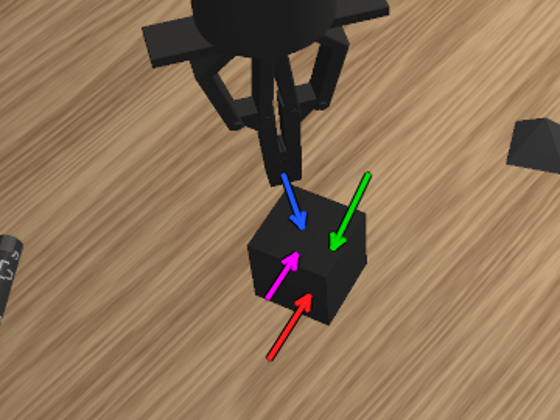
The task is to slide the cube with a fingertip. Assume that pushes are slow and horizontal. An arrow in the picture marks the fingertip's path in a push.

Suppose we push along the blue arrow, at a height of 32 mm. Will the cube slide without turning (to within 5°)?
Yes
